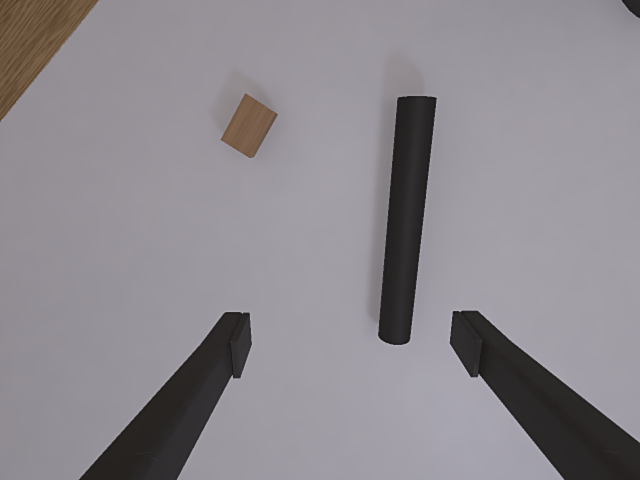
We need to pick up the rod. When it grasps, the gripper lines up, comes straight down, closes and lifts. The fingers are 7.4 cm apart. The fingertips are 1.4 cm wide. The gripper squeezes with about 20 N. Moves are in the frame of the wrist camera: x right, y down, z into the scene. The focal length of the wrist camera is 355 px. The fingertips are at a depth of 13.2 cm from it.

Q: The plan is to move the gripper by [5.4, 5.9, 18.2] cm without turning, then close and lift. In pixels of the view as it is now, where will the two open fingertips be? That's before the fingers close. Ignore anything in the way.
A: [352, 343] and [436, 343]

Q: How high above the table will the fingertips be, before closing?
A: 0.9 cm

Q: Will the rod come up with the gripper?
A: No.
